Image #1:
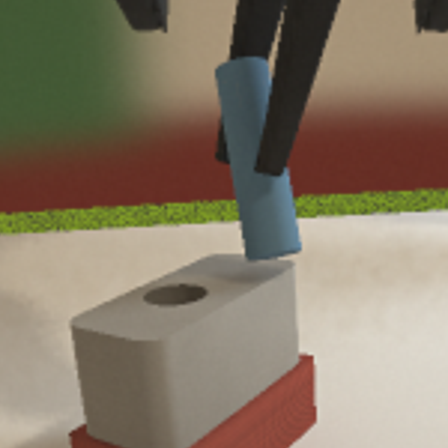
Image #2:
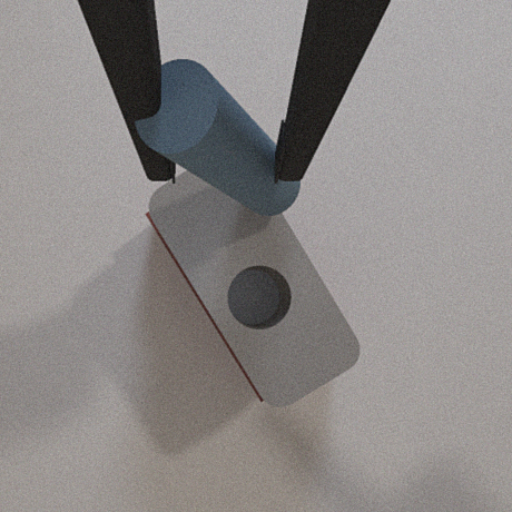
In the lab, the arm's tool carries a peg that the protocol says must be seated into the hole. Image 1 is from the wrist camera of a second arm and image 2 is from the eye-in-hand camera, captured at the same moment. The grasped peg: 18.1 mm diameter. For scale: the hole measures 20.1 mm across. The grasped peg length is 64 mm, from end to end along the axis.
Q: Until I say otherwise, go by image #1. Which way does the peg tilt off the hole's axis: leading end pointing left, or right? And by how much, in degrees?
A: right, 5°

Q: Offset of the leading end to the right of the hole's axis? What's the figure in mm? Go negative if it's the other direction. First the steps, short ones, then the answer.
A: Leading end at [274, 255], hole at [175, 294]
Gap along the axis ≈ 7.2 mm
Pushed straight in, it lands at [275, 276]
Its miss has a component of 101.3 px right
Scale that way ≈ 3.2 px/mm
Offset = 101.3 / 3.2 = 31.7 mm
Final answer: 31.7

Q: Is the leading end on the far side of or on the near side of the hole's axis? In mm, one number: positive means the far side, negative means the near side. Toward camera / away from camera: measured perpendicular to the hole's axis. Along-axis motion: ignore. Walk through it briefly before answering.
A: Leading end at [274, 255], hole at [175, 294]
Gap along the axis ≈ 7.2 mm
Pushed straight in, it lands at [275, 276]
Its miss has a component of 10.5 px to the far side
Scale that way ≈ 0.99 px/mm
Offset = 10.5 / 0.99 = 10.6 mm
Final answer: 10.6

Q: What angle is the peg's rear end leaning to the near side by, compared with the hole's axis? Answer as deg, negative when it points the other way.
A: -22
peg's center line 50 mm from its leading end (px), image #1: [248, 106]
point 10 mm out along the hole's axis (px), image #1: [172, 263]
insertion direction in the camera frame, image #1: [0.05, 0.97, 0.24]
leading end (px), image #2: [270, 185]
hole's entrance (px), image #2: [259, 297]
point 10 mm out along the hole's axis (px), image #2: [262, 297]
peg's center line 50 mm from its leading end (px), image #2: [203, 130]
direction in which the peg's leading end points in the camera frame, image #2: [0.39, 0.00, 0.92]
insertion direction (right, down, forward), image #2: [0.00, -0.07, 1.00]
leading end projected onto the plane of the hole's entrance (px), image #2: [268, 189]

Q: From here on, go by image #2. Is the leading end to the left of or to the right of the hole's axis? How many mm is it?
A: right, 2.6 mm

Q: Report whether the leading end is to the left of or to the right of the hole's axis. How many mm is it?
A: right, 2.6 mm
